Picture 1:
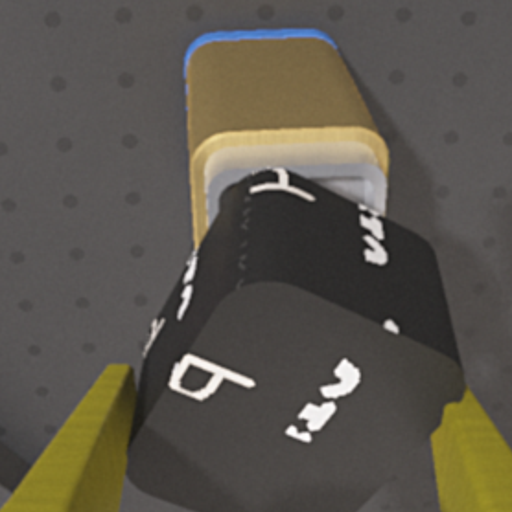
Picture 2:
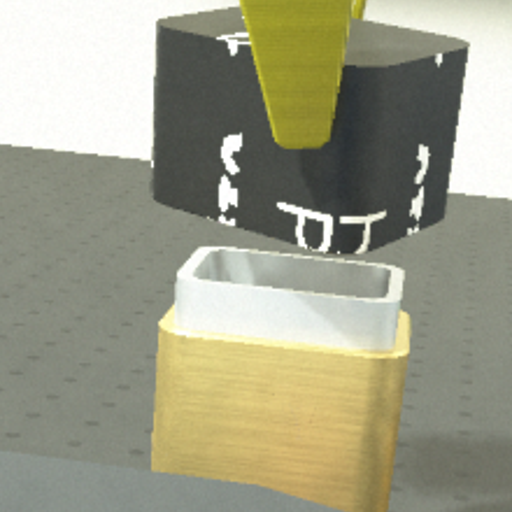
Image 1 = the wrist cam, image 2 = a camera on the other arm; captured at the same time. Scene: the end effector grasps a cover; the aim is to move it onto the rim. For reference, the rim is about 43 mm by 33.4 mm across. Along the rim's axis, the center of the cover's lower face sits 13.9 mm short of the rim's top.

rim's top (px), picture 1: [296, 263]
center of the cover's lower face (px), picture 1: [287, 305]
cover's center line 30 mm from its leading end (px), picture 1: [286, 423]
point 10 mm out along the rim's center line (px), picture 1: [303, 293]
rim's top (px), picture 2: [294, 272]
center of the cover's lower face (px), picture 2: [297, 205]
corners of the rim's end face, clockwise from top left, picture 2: [201, 244], [404, 266], [400, 304], [172, 279]
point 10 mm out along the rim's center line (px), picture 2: [299, 222]
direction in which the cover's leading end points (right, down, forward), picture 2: [-0.06, 0.88, 0.48]
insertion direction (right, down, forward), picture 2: [-0.08, 0.93, 0.37]
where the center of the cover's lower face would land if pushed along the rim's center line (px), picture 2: [290, 276]
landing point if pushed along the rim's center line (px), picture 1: [279, 263]
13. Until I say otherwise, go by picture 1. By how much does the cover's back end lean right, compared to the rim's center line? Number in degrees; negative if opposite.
-7
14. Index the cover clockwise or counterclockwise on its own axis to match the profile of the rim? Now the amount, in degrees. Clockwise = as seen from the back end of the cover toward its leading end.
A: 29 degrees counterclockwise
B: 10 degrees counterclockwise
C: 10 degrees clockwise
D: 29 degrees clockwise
A
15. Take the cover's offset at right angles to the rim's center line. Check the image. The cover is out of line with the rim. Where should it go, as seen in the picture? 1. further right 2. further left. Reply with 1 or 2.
1
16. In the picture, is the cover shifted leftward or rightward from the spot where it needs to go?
It's shifted leftward.
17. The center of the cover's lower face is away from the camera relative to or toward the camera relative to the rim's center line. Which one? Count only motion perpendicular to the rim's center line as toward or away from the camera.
toward
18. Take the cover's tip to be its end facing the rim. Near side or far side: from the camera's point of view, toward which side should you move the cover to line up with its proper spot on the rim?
Far side
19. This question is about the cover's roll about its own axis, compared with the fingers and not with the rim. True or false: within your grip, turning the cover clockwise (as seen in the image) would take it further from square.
True
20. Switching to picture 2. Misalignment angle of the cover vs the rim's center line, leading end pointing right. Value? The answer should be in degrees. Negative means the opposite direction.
0
